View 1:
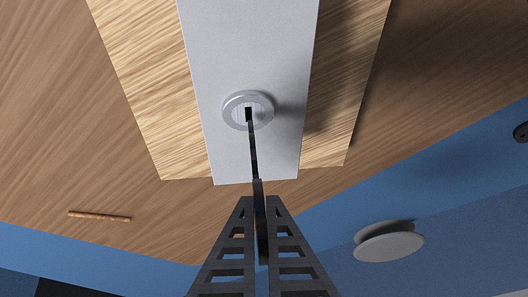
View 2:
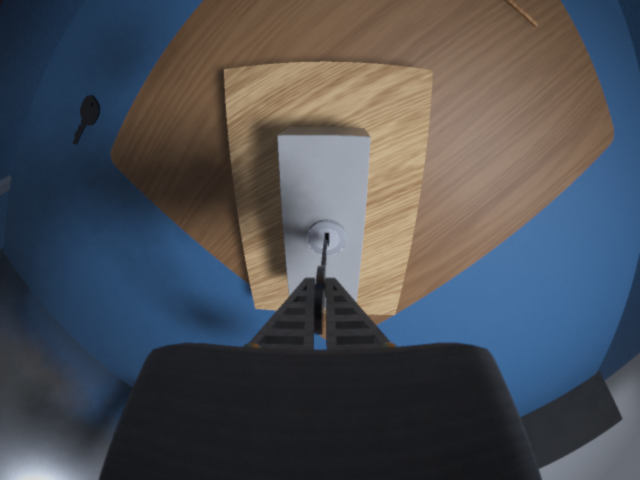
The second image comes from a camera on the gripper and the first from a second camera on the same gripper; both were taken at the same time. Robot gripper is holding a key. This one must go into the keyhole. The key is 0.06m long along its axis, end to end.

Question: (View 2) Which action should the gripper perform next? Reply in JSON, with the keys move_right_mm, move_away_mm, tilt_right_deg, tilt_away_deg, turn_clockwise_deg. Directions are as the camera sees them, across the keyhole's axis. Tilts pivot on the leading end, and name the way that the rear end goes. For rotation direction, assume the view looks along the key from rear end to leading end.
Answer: {"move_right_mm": 0.4, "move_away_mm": 0.0, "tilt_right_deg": 0, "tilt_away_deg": 0, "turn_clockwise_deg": 0}
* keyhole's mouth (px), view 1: [248, 114]
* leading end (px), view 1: [250, 122]
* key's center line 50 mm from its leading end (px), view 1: [261, 232]
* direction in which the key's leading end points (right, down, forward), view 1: [-0.10, -0.79, 0.61]
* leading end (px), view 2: [325, 243]
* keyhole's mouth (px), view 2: [326, 239]
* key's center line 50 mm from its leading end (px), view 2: [319, 306]
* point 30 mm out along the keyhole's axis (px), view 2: [324, 271]
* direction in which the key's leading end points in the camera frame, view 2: [0.07, -0.51, 0.86]
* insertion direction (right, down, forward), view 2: [0.07, -0.51, 0.86]
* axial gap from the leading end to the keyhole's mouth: 0.5 cm
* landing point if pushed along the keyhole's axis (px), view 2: [326, 239]
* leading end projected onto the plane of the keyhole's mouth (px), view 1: [249, 114]
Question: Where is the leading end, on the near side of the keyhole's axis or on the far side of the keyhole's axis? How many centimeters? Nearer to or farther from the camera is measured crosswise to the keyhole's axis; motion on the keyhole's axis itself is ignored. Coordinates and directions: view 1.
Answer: 0.0 cm
